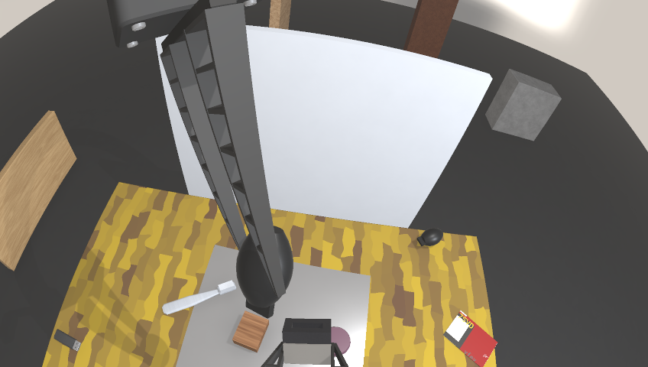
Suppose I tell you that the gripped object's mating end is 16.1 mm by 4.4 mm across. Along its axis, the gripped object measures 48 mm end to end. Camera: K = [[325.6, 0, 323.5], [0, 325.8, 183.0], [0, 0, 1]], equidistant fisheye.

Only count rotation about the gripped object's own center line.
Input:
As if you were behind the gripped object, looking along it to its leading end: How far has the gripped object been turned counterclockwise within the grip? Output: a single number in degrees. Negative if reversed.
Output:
24

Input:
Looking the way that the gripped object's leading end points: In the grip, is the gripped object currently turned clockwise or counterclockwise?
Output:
counterclockwise

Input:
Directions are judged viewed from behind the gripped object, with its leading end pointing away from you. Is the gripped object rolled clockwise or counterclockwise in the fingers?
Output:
counterclockwise
